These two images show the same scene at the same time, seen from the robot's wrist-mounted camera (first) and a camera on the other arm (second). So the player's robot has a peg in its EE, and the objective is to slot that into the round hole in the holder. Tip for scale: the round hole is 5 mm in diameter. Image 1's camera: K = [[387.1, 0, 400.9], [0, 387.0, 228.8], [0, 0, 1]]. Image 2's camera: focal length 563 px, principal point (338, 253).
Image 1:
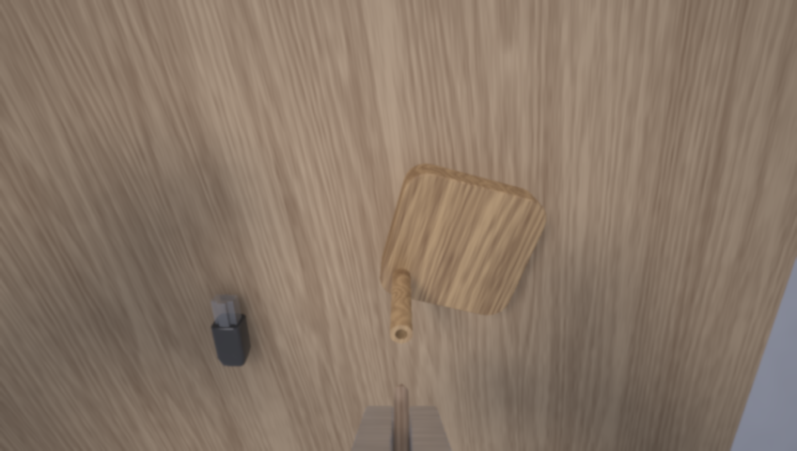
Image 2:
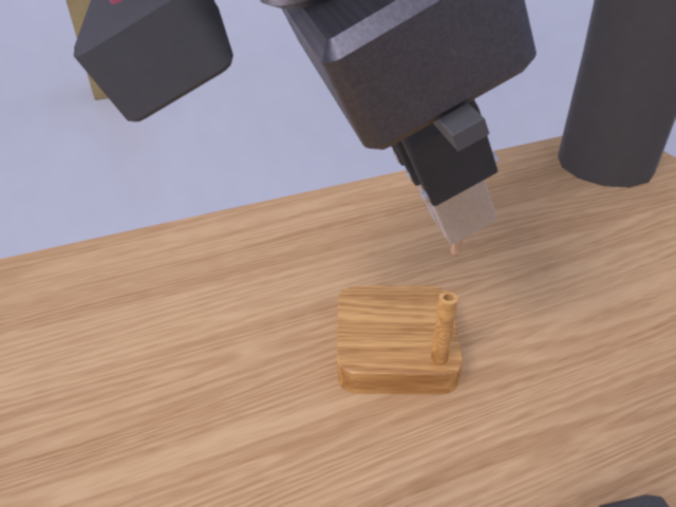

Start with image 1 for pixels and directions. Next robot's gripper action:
It's lined up and straight, so guide it straight in.
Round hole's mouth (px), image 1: (401, 334)
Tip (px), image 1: (401, 384)
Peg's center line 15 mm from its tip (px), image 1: (401, 424)
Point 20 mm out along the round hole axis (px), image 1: (401, 373)
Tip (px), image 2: (454, 256)
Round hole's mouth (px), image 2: (448, 297)
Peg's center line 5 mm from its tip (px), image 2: (456, 247)
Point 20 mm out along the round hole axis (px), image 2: (453, 264)
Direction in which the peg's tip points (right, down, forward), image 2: [0.01, 0.79, 0.62]
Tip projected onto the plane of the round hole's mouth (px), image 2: (448, 297)
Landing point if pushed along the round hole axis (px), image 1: (401, 334)

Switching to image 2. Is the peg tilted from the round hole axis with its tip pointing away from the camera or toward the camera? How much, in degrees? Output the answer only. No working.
0.0 degrees
